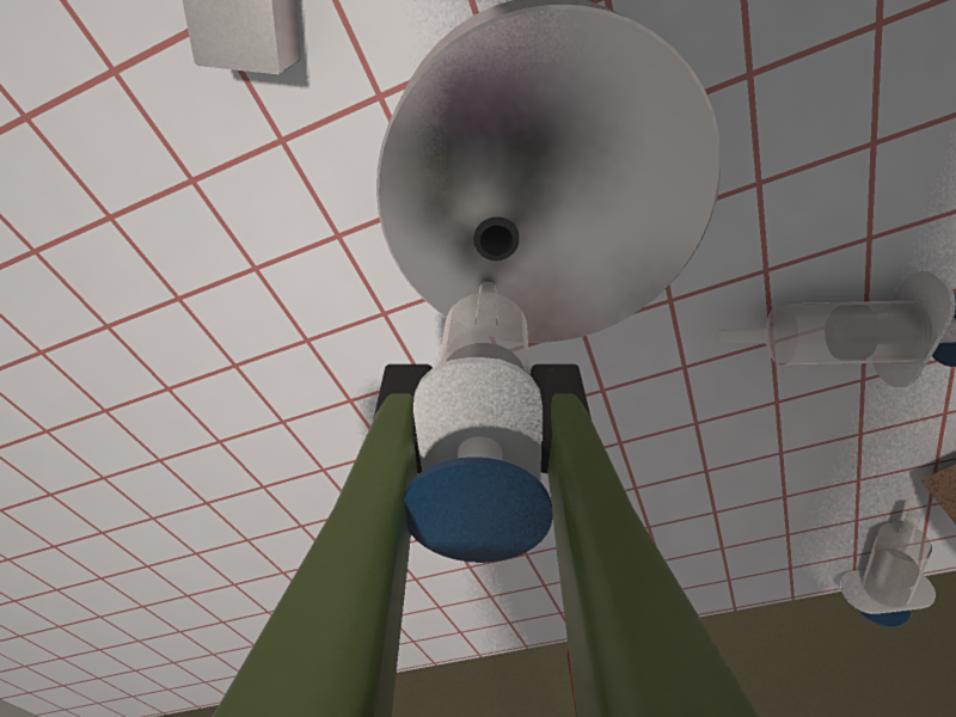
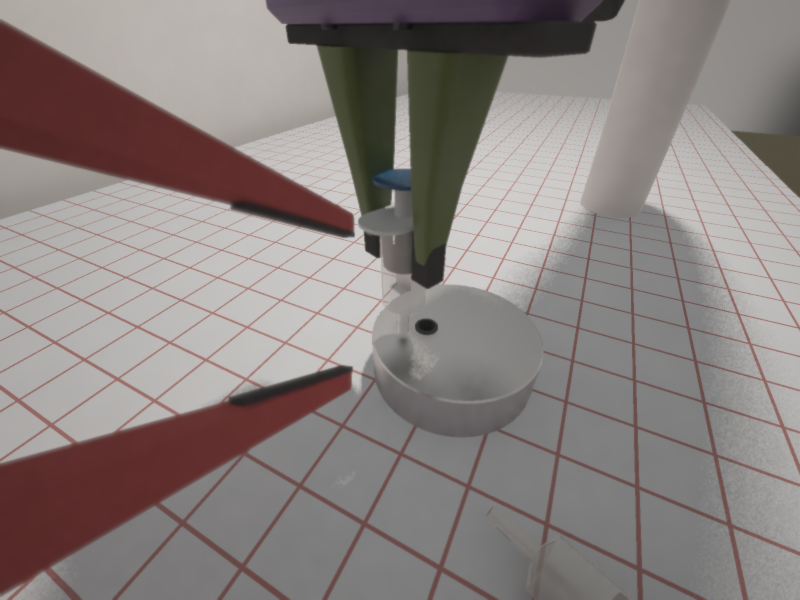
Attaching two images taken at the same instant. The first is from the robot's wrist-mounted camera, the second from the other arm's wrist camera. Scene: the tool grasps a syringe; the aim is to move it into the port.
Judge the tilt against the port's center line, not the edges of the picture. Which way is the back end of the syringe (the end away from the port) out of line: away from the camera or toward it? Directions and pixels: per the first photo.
Toward it
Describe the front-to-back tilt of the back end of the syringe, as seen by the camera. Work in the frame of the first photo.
Leaning toward the camera
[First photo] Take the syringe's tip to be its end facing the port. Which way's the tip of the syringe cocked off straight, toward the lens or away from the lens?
Away
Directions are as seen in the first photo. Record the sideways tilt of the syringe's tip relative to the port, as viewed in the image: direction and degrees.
Right, 2°
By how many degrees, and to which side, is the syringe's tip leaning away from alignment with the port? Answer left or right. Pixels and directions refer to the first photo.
2 degrees, right
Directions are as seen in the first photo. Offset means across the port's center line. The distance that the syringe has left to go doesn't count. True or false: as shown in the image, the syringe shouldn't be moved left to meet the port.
True
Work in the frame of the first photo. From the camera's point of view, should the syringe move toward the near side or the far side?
Toward the near side.
